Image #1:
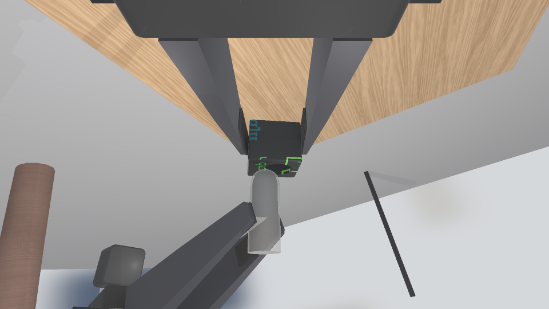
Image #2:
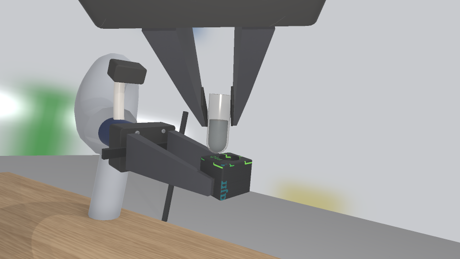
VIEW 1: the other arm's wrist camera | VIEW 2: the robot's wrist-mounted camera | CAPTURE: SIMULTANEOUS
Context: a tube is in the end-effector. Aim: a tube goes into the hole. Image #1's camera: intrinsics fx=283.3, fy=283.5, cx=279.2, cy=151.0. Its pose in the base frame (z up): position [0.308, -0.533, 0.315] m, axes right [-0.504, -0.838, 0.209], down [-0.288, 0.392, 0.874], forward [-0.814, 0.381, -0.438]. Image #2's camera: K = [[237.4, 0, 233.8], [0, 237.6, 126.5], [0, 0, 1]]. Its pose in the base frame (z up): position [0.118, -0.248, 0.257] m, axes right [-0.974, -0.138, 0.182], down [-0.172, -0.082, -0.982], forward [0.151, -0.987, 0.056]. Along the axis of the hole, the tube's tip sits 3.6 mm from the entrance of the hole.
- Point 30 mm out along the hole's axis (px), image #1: (278, 213)
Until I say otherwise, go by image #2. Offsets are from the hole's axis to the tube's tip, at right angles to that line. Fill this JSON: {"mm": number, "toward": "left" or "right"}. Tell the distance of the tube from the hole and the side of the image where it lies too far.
{"mm": 11.4, "toward": "left"}
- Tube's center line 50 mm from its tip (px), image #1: (264, 252)
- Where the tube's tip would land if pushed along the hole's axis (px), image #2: (216, 156)
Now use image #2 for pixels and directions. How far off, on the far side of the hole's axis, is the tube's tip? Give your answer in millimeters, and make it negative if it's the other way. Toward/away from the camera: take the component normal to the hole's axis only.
-0.8
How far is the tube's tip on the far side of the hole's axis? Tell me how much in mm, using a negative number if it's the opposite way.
-0.8
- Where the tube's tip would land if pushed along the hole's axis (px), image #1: (265, 165)
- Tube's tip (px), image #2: (216, 152)
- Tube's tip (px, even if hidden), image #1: (265, 170)
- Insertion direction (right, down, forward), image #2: [-0.08, 0.99, 0.12]
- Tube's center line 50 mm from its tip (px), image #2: (220, 94)
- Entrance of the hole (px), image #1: (277, 169)
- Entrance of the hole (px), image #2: (229, 157)
